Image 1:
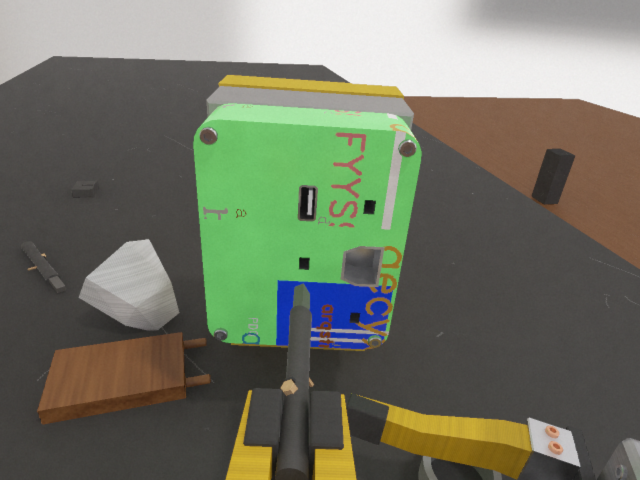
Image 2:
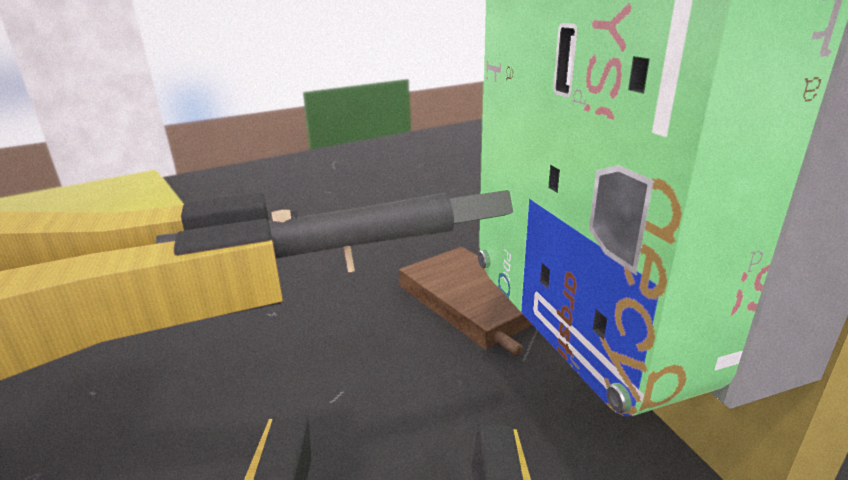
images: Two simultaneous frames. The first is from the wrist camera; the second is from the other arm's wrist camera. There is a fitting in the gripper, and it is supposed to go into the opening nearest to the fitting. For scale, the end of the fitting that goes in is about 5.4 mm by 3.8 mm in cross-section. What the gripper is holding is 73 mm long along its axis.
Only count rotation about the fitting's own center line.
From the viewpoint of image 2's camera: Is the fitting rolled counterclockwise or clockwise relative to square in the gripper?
counterclockwise
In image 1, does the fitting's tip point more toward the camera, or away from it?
away
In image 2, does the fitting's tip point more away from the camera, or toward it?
away
